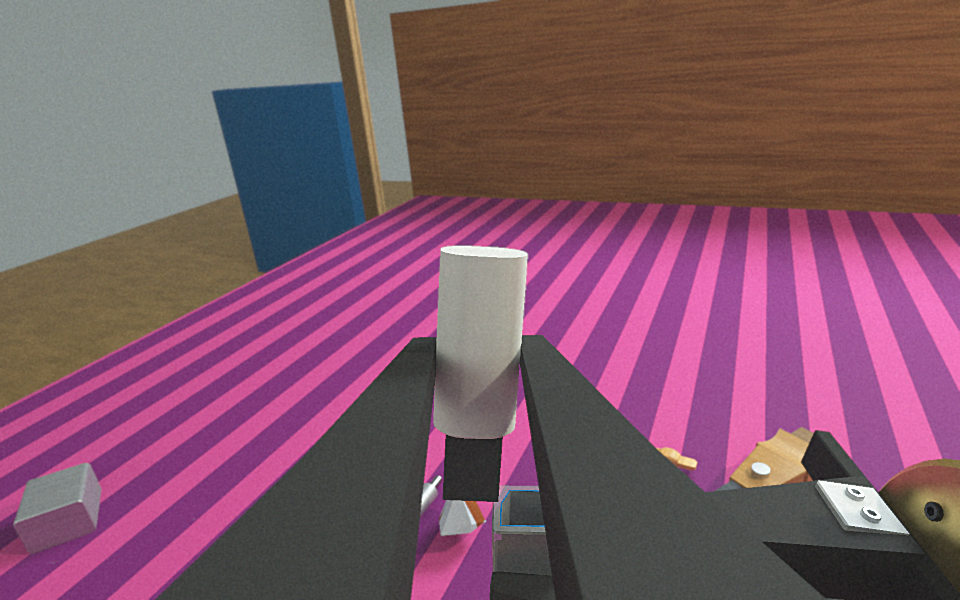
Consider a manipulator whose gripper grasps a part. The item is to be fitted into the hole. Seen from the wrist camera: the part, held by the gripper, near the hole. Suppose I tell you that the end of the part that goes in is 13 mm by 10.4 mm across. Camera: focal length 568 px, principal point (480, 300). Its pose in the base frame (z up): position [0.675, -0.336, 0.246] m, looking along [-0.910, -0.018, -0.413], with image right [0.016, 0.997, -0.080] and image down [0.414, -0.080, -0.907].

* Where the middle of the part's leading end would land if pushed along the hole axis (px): (470, 502)
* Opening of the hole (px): (530, 507)
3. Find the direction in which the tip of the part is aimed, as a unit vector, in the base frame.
[0.20, -0.14, -0.97]
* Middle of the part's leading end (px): (470, 489)
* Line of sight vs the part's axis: 59°
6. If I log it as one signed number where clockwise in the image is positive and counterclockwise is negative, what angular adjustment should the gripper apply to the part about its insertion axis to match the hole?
3°
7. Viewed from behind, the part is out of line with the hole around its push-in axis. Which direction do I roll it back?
Clockwise
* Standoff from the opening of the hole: 0.004 m
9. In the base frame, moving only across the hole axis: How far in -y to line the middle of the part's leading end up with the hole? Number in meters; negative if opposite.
-0.014
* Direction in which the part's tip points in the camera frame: [-0.06, 0.97, 0.22]
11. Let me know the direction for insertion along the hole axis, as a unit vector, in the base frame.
[0.00, -0.06, -1.00]
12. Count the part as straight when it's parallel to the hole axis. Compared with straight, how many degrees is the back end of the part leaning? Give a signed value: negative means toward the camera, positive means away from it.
+12°
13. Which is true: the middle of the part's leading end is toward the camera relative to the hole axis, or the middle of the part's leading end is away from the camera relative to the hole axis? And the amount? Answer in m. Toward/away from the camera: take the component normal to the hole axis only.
Away, 0.002 m
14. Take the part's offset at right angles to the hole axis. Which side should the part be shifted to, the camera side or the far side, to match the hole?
The camera side, 2 mm.
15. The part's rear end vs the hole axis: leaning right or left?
Right
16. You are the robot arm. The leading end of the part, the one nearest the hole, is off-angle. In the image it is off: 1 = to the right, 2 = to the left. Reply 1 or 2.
2
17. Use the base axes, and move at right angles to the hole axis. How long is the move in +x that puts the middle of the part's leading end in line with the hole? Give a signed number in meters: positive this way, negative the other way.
0.002
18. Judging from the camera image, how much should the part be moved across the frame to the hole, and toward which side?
14 mm toward the right
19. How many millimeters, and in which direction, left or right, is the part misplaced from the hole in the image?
14 mm, left
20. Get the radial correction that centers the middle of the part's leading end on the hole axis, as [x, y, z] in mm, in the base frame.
[2.3, 14.2, -0.8]
